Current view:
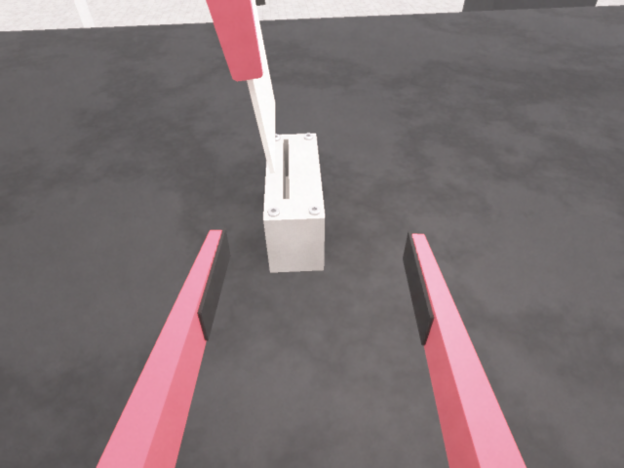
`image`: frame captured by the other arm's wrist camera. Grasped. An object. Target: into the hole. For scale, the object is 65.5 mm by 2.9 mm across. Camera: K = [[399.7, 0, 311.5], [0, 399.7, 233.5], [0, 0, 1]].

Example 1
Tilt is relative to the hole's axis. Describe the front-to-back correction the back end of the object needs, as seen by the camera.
Leaning away from the camera
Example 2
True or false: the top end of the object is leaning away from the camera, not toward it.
False
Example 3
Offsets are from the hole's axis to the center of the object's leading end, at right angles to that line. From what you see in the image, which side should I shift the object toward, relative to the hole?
The right
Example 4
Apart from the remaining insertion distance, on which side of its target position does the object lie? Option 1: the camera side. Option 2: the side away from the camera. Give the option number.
2
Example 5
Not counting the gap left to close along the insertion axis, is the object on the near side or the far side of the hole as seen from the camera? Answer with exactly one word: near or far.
far
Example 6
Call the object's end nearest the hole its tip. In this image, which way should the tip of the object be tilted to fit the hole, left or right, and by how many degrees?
Left, 6 degrees
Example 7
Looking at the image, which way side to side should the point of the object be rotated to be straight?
Left
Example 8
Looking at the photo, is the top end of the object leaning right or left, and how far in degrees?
Left, 6°
